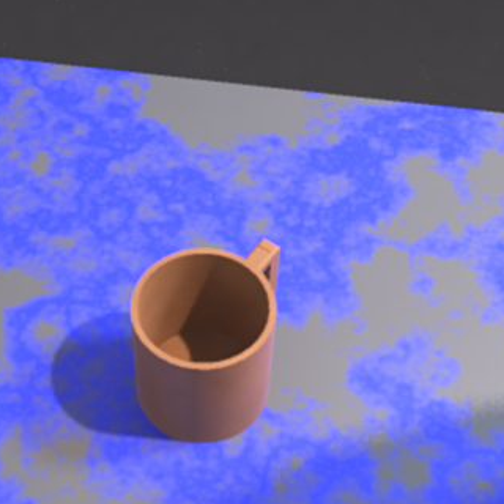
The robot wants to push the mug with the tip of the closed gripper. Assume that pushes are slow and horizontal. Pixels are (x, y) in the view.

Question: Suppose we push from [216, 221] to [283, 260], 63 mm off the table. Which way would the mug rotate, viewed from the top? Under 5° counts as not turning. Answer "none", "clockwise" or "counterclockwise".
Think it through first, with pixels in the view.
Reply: In the view, it goes mostly right.
The center of mass is at [209, 346]. Projected to the push's height, it's at [209, 320].
The push's line passes above the center of mass.
Pushing right, above the center of mass, turns it clockwise.
Answer: clockwise
